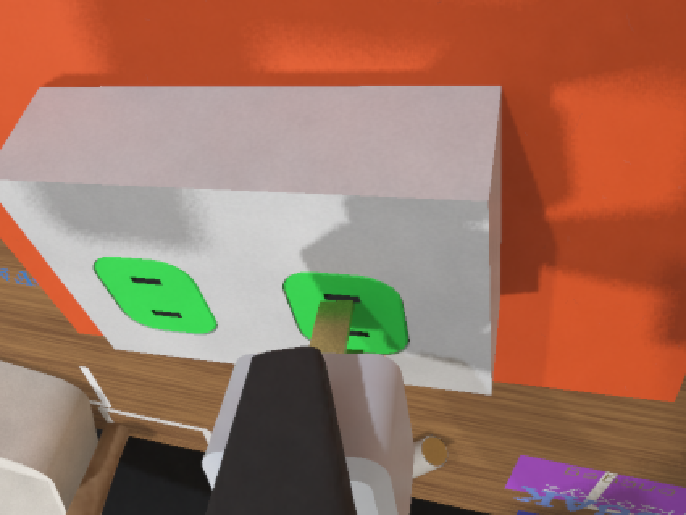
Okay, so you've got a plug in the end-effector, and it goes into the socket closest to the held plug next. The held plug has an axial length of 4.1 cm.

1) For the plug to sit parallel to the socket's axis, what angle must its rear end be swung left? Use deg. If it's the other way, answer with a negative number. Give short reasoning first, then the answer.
Tip at [343, 327]
10 mm back along its center line: [335, 366]
If it were straight, that would be at [332, 374]
The difference has a component of 1.1 px right
At about 5.57 px/mm, that's 1.1 / 5.57 = 0.2 mm
Its rear end leans asin(0.2 / 10) = 1° that way, so its tip points left
So: 1
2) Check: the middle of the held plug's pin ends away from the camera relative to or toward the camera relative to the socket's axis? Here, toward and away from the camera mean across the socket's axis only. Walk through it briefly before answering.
Tip at [343, 327], socket at [347, 316]
Gap along the axis ≈ 3.6 mm
Pushed straight in, it lands at [346, 311]
Its miss has a component of 4.9 px toward the camera
Scale that way ≈ 2.6 px/mm
Offset = 4.9 / 2.6 = 1.9 mm
So: toward
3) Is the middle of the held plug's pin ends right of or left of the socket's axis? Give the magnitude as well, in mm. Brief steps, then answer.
Tip at [343, 327], socket at [347, 316]
Gap along the axis ≈ 3.6 mm
Pushed straight in, it lands at [346, 311]
Its miss has a component of 1.5 px left
Scale that way ≈ 5.21 px/mm
Offset = 1.5 / 5.21 = 0.3 mm
So: 0.3 mm left
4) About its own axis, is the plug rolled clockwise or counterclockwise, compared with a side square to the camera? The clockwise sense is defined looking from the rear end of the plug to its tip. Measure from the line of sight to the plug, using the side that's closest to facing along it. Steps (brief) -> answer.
Across its tip, its midline runs from [326, 327] to [359, 326]
Square to the camera, that would run from [326, 323] to [359, 330]
So it's rolled about 17° counterclockwise
So: counterclockwise
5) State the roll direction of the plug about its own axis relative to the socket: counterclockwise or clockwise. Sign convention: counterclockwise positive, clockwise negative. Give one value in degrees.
3
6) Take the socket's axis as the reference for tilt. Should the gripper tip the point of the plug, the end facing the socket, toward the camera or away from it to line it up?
Toward the camera
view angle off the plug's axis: 46°
